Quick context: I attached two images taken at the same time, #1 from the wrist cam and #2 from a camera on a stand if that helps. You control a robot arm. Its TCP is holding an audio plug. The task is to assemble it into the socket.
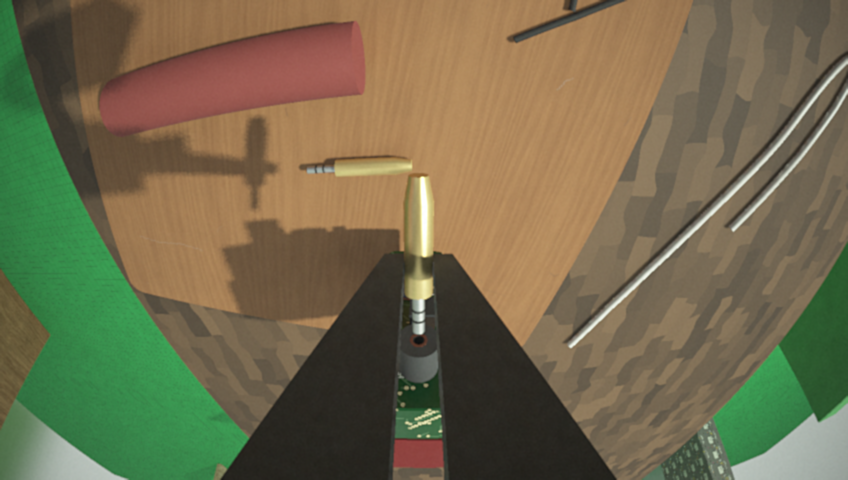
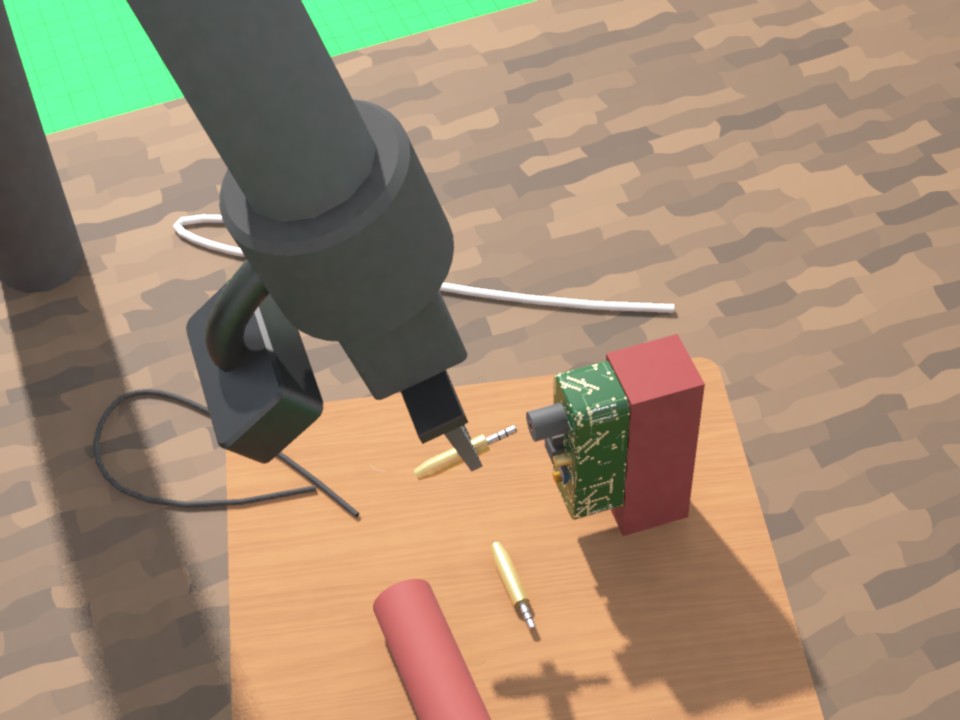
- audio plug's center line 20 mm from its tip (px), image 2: [474, 448]
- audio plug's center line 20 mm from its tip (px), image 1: [418, 273]
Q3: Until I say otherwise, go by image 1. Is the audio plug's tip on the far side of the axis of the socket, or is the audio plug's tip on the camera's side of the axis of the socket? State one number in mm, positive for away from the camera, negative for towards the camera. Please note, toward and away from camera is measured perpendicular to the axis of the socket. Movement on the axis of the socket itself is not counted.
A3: -2.0
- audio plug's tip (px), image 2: [516, 428]
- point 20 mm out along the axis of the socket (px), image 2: [487, 439]
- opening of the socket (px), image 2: [530, 426]
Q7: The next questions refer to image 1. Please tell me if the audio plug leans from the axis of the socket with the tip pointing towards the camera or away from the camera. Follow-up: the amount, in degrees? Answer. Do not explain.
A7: 15° towards
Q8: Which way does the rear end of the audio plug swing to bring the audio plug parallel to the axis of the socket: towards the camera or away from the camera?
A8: towards
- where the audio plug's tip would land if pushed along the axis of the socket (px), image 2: [531, 424]
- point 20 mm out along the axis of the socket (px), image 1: [419, 297]
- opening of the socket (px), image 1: [418, 340]
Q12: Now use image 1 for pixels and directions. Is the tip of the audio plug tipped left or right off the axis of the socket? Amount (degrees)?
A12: 1° right
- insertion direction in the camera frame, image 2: [0.95, -0.26, 0.17]
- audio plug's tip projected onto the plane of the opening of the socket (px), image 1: [418, 345]
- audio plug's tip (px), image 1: [418, 332]
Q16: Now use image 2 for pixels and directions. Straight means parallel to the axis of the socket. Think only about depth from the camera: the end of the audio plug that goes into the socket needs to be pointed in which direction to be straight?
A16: Away from the camera
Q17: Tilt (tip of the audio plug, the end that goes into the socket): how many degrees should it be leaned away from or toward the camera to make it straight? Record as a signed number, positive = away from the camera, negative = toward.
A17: 12°
